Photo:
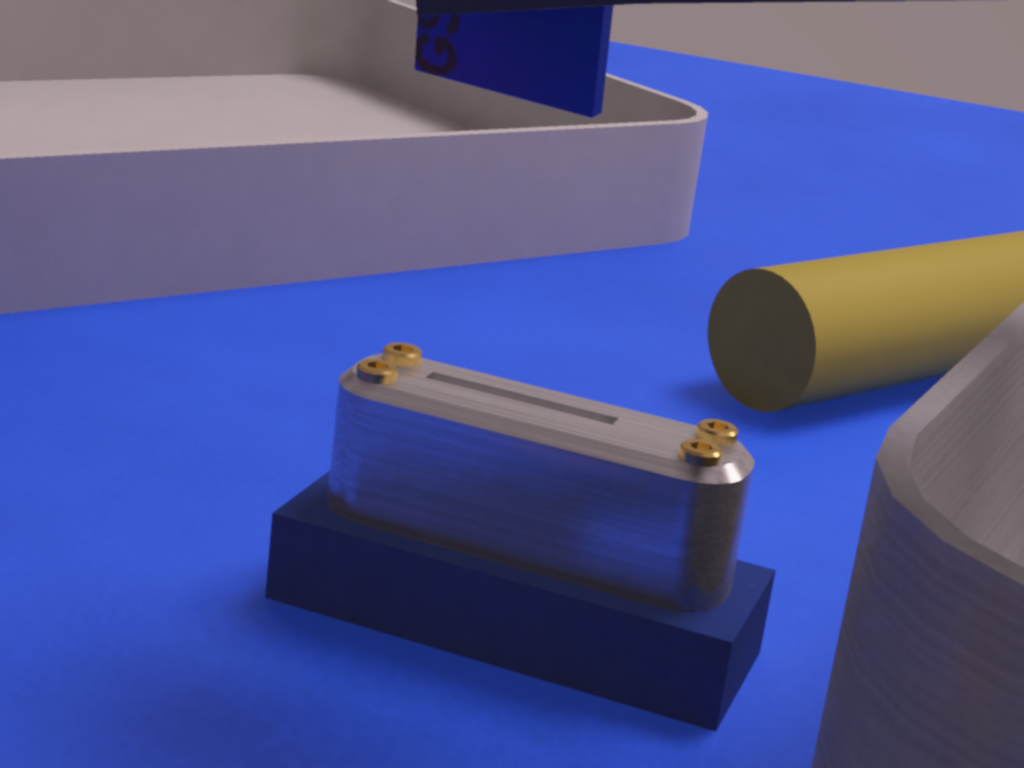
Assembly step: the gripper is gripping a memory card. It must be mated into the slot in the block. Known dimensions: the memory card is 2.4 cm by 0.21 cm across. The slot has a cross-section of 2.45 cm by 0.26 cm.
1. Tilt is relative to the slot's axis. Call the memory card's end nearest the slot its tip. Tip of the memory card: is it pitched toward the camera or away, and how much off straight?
Away, 7°
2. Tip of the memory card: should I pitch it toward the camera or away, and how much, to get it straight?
Toward, 7°
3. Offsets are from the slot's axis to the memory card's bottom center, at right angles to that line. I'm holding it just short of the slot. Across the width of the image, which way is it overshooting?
To the left.
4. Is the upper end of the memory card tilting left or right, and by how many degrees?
Left, 2 degrees
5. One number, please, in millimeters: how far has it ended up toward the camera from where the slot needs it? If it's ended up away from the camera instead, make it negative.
+0.7 mm
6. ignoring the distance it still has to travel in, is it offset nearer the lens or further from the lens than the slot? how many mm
nearer the lens, 0.7 mm
